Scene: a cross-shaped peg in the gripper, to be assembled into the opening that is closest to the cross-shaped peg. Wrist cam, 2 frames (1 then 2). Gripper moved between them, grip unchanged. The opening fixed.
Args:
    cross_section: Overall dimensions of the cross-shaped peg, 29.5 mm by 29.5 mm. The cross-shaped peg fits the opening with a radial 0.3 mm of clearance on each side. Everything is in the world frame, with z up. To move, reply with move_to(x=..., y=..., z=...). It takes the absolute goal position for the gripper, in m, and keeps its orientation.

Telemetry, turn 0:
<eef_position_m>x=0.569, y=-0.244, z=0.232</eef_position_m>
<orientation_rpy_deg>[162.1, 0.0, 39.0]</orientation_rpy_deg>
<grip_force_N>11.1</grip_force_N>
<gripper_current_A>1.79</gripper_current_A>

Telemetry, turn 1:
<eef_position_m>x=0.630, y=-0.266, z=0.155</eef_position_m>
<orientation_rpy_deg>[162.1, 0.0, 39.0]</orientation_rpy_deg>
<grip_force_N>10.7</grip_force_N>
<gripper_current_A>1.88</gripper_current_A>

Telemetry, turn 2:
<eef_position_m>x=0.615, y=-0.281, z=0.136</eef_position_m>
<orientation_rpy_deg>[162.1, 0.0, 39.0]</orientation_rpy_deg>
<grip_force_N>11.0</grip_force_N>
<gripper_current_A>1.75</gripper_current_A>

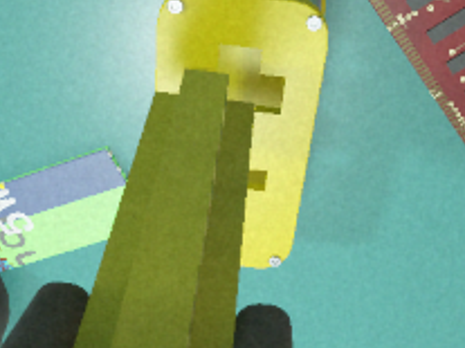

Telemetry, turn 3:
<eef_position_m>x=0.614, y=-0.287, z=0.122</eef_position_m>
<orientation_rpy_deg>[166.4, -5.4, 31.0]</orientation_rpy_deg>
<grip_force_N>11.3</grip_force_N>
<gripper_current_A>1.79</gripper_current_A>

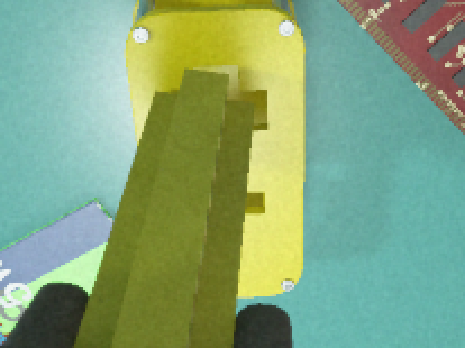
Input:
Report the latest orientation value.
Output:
[166.4, -5.4, 31.0]
